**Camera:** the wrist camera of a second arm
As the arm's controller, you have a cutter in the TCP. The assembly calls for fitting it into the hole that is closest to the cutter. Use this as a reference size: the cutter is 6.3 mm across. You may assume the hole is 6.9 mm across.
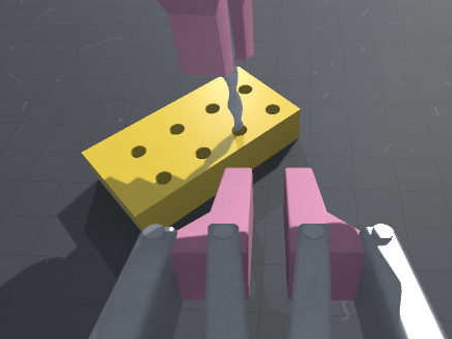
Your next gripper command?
It's lined up and straight, so slide it straight in.

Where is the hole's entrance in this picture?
[239, 130]

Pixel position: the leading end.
[238, 127]

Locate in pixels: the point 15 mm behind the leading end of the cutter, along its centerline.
[234, 100]

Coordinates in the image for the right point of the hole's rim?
[246, 129]

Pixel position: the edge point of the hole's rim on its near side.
[239, 135]

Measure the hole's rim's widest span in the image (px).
15

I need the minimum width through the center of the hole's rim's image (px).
10

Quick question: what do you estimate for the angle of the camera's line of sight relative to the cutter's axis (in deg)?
47

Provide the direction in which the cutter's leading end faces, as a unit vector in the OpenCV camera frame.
[0.05, 0.56, 0.83]

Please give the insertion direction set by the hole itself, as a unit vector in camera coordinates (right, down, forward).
[0.03, 0.56, 0.83]

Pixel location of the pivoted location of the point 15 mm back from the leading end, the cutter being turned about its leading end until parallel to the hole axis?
[234, 100]

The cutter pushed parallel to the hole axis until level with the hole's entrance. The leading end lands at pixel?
[238, 130]

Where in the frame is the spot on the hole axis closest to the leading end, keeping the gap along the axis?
[238, 127]
